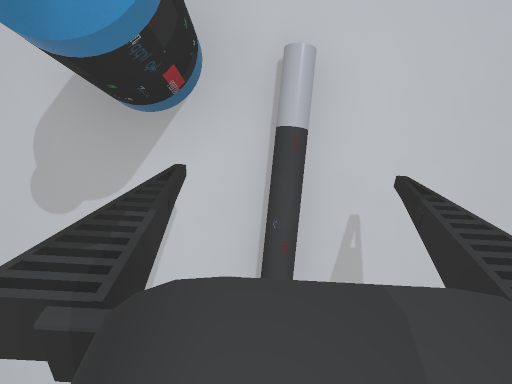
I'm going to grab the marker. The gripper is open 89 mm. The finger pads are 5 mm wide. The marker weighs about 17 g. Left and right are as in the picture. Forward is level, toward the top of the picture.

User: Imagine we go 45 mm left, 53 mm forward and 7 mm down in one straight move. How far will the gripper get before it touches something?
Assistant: About 40 mm
